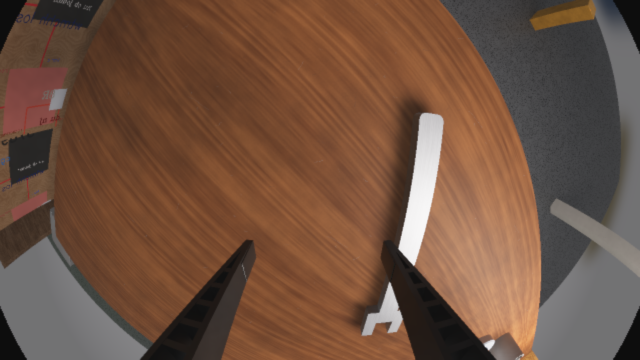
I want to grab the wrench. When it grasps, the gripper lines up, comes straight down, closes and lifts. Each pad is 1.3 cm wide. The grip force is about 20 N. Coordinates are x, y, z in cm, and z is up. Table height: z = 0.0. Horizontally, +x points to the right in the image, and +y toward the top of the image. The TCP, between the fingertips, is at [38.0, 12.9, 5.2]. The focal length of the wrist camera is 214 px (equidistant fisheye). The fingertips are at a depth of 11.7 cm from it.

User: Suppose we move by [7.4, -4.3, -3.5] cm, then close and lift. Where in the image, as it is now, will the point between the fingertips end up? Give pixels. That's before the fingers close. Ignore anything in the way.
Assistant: [405, 263]

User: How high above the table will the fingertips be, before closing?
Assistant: 1.6 cm

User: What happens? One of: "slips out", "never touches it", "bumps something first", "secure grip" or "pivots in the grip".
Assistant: never touches it

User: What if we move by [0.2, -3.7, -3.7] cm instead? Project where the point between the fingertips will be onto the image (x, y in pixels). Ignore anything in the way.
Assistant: [320, 260]

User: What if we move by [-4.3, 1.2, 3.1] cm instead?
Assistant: [221, 266]

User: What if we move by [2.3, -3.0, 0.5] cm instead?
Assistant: [355, 292]

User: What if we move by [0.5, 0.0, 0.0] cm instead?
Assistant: [327, 251]

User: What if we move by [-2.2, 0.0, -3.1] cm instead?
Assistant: [286, 224]

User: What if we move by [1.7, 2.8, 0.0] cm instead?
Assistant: [350, 207]

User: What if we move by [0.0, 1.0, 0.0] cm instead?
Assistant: [318, 237]

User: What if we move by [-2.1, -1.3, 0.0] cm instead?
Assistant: [283, 268]
